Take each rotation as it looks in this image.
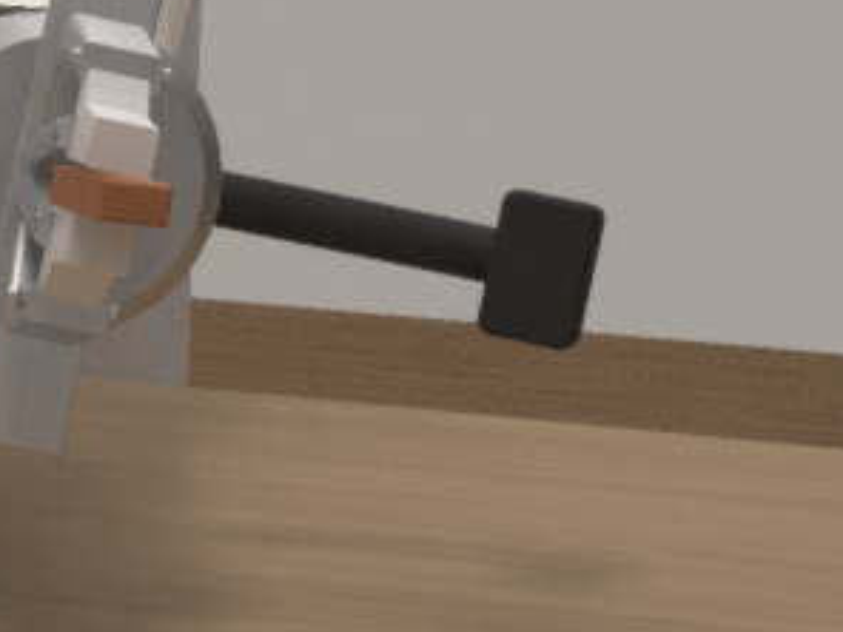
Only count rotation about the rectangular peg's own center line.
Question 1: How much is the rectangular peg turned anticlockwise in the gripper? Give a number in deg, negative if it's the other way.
6
